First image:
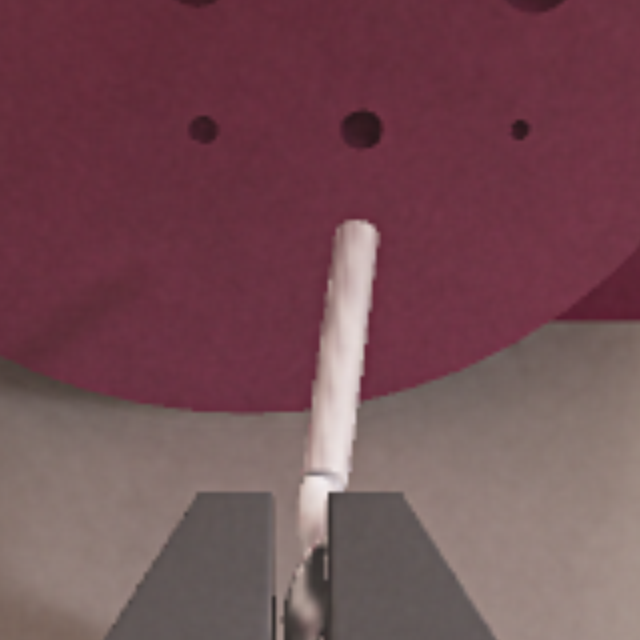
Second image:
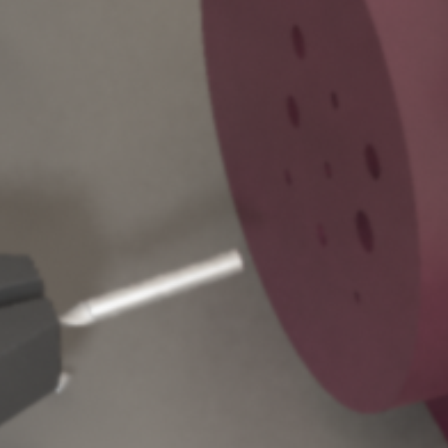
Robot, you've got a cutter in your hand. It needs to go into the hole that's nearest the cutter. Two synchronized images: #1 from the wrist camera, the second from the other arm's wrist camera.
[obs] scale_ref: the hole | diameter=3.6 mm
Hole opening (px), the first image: (361, 130)
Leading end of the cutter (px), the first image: (357, 231)
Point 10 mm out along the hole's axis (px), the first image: (364, 199)
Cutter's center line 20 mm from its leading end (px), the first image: (328, 446)
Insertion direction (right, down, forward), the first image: [0.00, -0.76, 0.64]
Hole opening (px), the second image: (321, 235)
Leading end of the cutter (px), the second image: (242, 259)
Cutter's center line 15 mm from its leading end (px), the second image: (144, 292)
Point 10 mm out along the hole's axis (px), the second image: (257, 251)
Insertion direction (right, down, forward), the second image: [0.94, -0.21, 0.28]
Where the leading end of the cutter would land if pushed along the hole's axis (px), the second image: (319, 240)
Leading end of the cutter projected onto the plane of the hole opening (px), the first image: (353, 146)
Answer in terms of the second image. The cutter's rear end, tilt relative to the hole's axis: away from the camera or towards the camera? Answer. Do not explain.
Away
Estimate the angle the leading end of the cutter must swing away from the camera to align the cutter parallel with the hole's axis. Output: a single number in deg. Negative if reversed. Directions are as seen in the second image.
16
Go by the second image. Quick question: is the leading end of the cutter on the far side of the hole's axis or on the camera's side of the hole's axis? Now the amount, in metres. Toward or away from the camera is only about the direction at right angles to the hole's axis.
0.0015 m to the far side
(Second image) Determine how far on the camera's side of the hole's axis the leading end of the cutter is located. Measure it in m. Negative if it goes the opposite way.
-0.0015
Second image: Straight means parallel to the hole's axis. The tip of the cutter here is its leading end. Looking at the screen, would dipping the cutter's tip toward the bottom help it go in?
Yes
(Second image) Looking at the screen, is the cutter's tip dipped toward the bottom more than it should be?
No
